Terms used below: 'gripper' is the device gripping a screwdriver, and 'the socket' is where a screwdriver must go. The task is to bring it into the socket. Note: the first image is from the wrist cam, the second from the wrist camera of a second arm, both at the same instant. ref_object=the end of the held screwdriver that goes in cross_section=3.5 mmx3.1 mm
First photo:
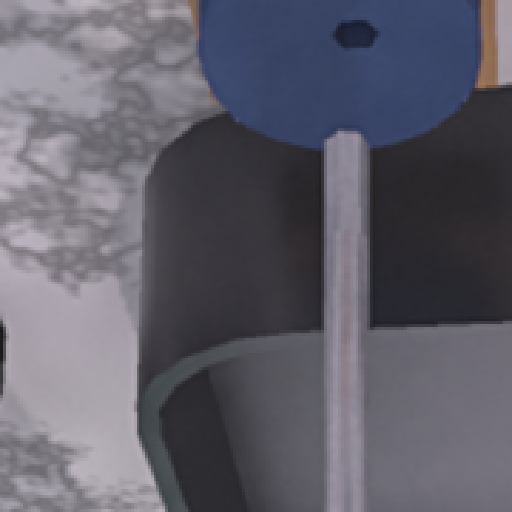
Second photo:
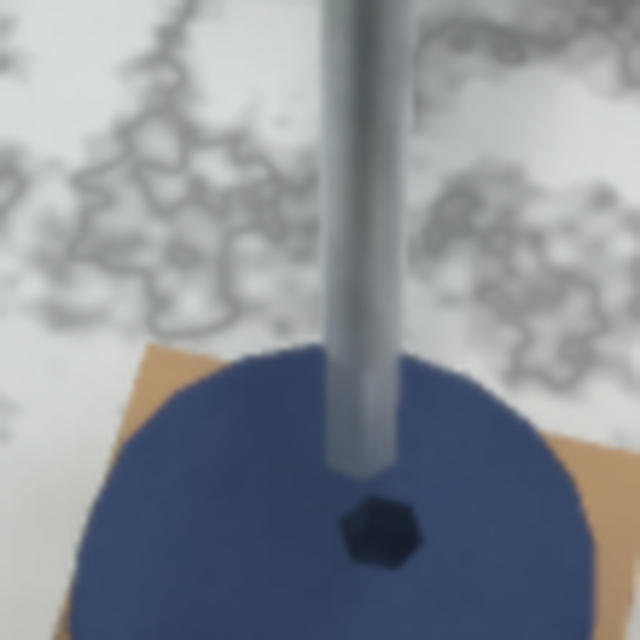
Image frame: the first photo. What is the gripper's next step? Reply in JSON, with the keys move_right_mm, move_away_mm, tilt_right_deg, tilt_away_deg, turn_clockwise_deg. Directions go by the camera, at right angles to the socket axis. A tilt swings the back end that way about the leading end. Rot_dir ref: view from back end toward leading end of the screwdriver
{"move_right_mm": 0.7, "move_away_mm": -1.3, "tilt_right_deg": 0, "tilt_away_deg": 0, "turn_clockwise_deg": -14}
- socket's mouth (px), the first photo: [355, 34]
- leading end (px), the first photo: [346, 141]
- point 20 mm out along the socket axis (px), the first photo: [355, 234]
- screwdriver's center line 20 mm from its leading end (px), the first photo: [346, 348]
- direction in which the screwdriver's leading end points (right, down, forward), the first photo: [0.00, -0.94, 0.34]
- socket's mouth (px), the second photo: [381, 532]
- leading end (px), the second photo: [359, 448]
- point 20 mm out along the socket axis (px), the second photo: [387, 313]
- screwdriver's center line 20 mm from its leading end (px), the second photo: [364, 205]
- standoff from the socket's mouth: 9.9 mm
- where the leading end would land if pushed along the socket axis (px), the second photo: [358, 550]
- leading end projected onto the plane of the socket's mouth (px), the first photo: [346, 44]
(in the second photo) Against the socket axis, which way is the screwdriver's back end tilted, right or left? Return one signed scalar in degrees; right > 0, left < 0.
0
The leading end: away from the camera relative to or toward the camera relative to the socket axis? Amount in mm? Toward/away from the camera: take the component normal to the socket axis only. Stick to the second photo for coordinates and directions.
1.0 mm toward
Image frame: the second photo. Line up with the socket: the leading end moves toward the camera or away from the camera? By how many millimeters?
1.0 mm away
